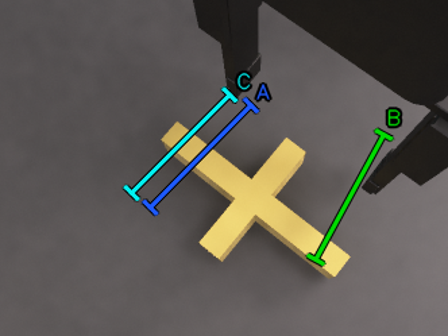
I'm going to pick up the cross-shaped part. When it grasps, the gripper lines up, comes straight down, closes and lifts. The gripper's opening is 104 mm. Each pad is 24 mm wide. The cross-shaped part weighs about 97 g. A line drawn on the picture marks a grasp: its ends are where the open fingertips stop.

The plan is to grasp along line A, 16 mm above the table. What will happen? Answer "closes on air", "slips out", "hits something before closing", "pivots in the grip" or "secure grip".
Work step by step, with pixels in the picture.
Open fingertips: (150, 207) and (250, 105)
Way in: clear.
The fingers overlap it by 10 mm from their tips.
Width at the pads: 18 mm
Once gripped, the pads press on it head-on.
Weight: about 97 g
Center of mass: (253, 200), 50 mm horizontally from the middle of where it's gripped
The pads can hold that.
Answer: secure grip
